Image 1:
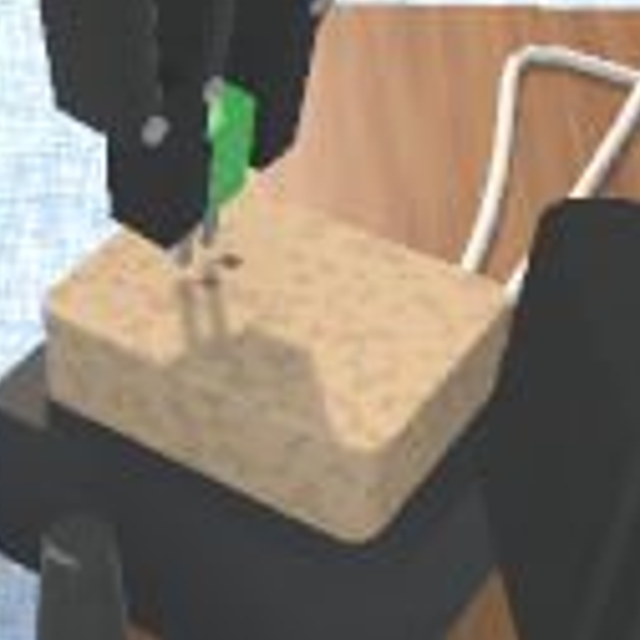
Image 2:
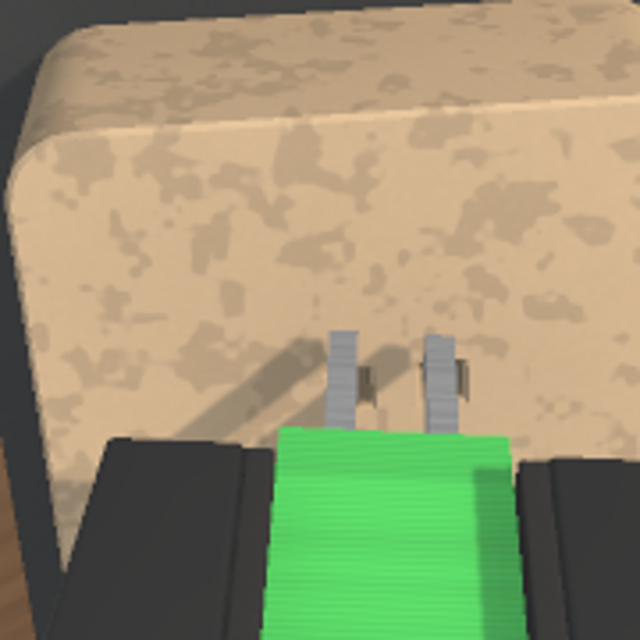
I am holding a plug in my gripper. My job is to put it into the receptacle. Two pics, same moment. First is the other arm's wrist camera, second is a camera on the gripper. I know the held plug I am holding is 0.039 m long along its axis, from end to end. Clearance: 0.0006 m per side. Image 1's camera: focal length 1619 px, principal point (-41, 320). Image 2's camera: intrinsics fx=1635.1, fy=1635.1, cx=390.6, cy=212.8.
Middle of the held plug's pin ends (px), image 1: (195, 253)
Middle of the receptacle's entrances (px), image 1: (220, 271)
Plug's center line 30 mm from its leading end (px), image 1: (206, 144)
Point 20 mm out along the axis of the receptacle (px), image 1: (223, 191)
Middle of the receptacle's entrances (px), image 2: (396, 386)
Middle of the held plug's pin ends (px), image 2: (391, 344)
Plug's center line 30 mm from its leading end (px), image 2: (391, 620)
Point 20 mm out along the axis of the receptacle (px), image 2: (419, 532)
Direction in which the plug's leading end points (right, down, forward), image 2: [0.00, -0.56, 0.83]
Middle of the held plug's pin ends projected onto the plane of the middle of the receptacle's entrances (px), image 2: (388, 328)
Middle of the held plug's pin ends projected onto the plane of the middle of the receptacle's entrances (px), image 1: (195, 262)
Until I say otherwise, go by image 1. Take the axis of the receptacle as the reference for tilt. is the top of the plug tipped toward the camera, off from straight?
yes
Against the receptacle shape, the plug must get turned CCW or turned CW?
CCW
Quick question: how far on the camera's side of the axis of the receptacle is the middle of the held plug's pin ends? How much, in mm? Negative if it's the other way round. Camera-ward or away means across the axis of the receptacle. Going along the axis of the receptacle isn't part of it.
-2.7
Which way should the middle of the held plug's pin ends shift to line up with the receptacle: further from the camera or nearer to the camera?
Nearer
